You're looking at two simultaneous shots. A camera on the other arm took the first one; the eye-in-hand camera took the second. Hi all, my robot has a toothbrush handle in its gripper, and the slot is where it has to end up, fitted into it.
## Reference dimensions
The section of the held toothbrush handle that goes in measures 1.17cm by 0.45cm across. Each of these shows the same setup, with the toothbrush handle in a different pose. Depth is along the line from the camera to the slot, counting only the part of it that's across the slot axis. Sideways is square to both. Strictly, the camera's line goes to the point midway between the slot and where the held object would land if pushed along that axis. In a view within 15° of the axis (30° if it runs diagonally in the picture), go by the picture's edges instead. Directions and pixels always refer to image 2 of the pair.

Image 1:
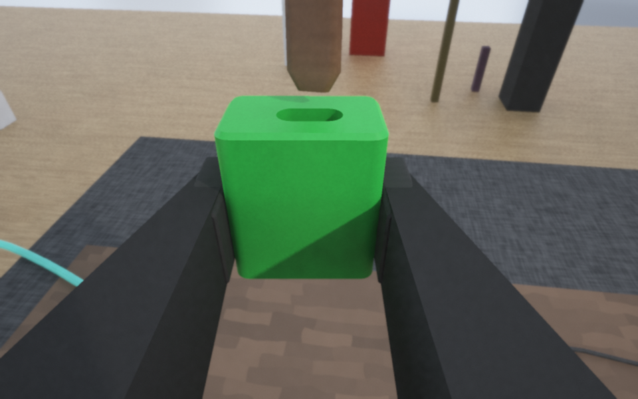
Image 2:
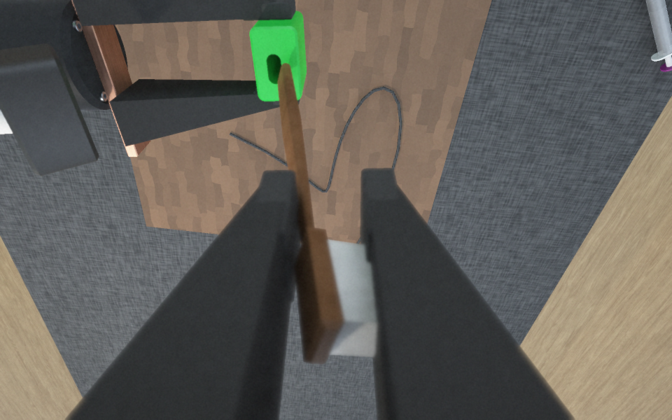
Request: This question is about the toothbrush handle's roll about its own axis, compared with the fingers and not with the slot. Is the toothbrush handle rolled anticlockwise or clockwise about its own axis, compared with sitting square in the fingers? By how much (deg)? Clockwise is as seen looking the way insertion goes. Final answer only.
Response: 19° clockwise
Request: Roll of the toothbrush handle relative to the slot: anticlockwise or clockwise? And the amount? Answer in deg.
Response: 19° clockwise
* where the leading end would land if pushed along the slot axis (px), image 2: (284, 70)

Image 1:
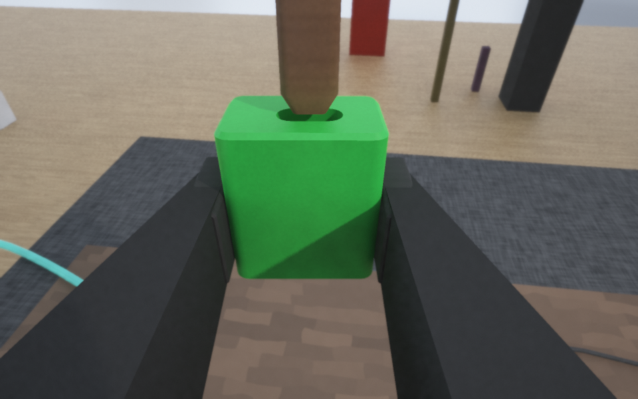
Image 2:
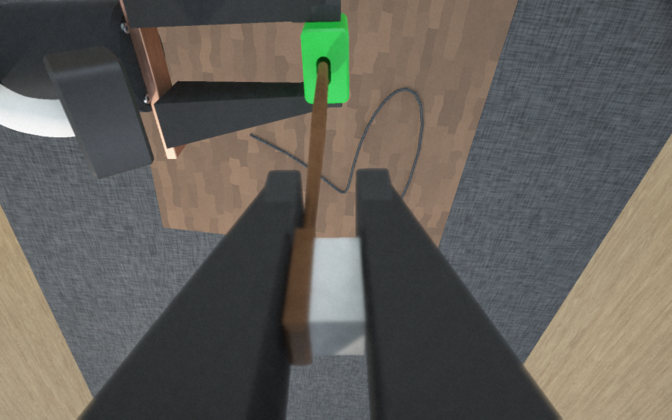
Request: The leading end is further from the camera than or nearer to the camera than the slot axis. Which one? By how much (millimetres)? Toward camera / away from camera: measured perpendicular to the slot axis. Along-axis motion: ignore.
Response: 0.0 mm
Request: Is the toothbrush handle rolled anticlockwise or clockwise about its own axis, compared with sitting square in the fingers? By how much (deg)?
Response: 0°
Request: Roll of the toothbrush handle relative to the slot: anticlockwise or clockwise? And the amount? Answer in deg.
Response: 0°
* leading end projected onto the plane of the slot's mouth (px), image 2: (323, 71)

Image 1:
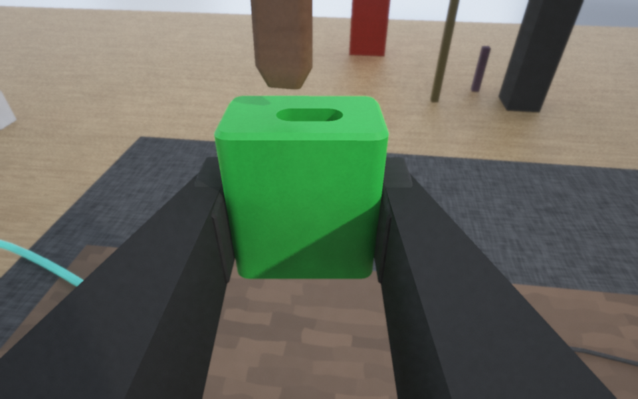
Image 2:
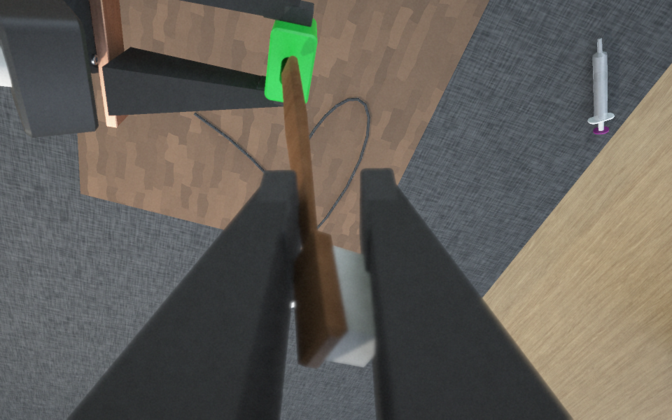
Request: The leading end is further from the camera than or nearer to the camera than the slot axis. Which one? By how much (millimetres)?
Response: 5.0 mm nearer
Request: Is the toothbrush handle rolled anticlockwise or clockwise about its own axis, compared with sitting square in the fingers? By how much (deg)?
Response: 29° clockwise
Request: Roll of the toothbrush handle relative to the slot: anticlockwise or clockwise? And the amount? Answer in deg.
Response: 16° clockwise
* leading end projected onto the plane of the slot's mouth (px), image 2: (289, 61)
